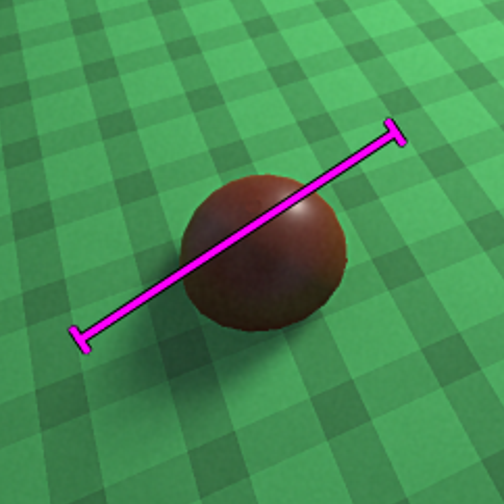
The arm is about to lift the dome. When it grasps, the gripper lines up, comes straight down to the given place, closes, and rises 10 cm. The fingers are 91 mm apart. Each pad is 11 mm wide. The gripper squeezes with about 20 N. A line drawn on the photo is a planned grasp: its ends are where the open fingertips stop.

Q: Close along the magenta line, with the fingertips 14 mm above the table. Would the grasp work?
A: No
